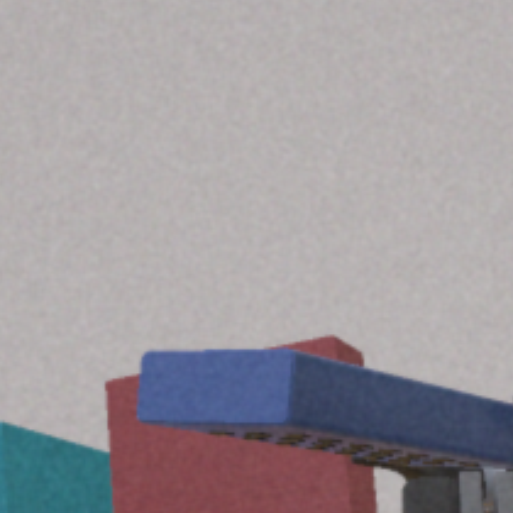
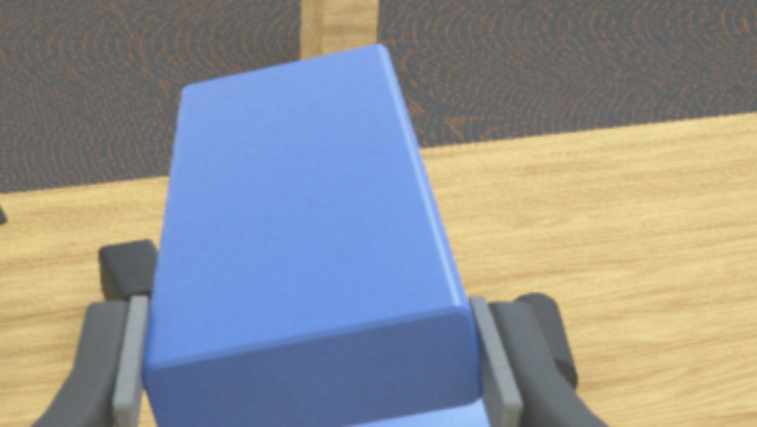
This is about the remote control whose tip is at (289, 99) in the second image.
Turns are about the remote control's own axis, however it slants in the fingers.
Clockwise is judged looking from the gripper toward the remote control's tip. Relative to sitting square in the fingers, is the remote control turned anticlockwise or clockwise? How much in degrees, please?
anticlockwise, 13°
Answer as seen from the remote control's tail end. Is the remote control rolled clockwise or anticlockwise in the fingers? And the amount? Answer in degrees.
anticlockwise, 13°
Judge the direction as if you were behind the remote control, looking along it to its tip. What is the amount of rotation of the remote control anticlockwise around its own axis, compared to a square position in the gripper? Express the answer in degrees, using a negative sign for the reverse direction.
13
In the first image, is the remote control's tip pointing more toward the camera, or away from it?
toward
